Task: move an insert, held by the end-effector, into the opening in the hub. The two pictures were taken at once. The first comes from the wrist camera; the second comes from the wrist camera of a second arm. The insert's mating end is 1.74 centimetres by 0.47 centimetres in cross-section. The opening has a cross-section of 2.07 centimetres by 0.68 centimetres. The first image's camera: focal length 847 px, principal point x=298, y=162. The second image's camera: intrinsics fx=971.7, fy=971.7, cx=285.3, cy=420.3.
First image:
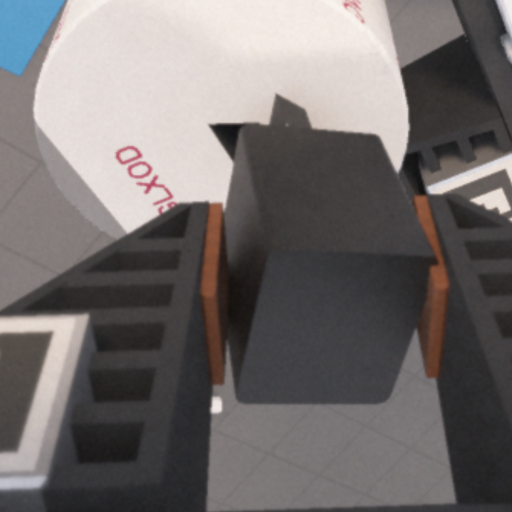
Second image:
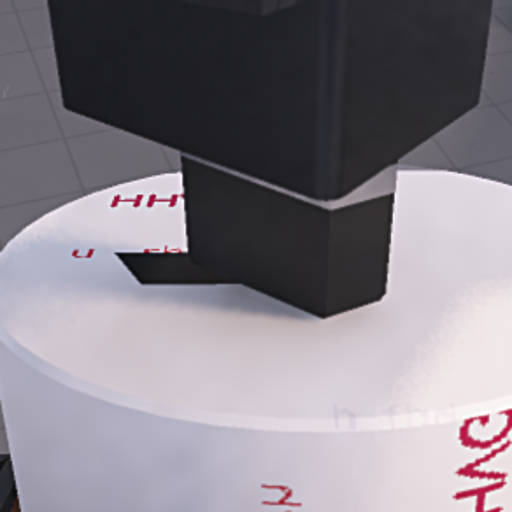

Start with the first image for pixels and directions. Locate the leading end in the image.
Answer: x=279, y=144
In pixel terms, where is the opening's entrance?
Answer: x=260, y=165
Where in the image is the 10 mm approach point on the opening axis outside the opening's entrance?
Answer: x=260, y=210
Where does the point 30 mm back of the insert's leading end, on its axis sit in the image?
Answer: x=319, y=283
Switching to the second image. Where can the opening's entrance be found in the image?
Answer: x=235, y=267
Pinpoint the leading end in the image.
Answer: x=273, y=277
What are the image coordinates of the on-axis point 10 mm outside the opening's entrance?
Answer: x=231, y=144
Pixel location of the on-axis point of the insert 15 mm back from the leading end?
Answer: x=272, y=86
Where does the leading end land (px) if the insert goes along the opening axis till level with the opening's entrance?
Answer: x=273, y=290
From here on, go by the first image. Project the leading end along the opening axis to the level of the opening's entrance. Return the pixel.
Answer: x=279, y=139
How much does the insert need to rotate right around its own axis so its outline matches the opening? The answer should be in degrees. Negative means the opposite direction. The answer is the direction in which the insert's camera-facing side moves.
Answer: -37
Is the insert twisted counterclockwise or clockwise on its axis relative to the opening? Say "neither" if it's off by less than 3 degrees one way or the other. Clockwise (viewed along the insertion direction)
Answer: Clockwise
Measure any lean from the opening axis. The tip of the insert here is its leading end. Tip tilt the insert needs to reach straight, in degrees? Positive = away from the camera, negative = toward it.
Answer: -5°
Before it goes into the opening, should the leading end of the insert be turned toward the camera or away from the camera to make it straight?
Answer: toward
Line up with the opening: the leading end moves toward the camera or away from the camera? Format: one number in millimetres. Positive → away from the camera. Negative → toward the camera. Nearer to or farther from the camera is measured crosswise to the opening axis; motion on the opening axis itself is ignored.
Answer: +4.9
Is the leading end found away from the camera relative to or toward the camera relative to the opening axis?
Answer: Toward
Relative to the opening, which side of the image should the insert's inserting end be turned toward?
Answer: Right
